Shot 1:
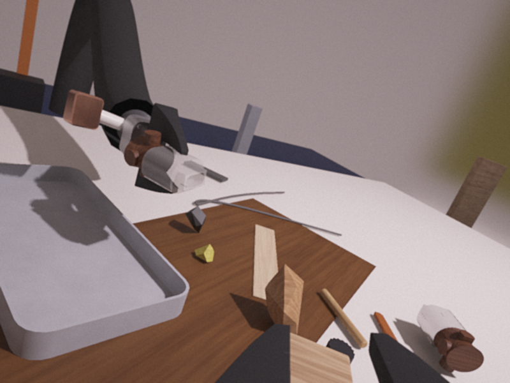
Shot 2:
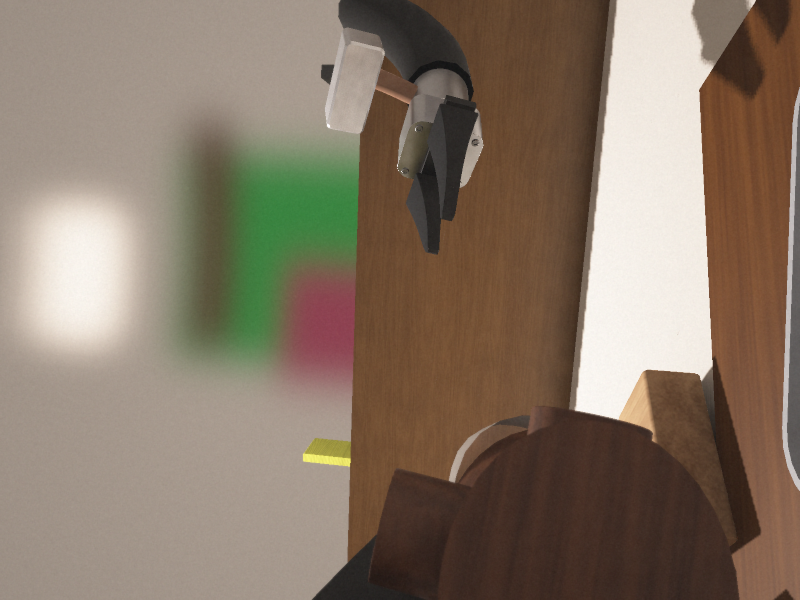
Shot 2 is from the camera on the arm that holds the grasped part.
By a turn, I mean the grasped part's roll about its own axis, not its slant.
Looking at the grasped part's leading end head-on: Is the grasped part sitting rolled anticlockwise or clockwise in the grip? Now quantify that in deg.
anticlockwise, 9.2°

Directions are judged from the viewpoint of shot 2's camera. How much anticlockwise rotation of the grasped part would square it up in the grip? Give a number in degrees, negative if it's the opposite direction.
9.2

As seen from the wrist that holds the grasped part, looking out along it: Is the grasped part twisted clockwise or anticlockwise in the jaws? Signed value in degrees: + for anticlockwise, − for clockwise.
-9.2

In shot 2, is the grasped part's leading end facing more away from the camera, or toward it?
away

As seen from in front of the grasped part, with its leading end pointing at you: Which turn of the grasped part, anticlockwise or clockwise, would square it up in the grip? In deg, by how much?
clockwise, 9.2°
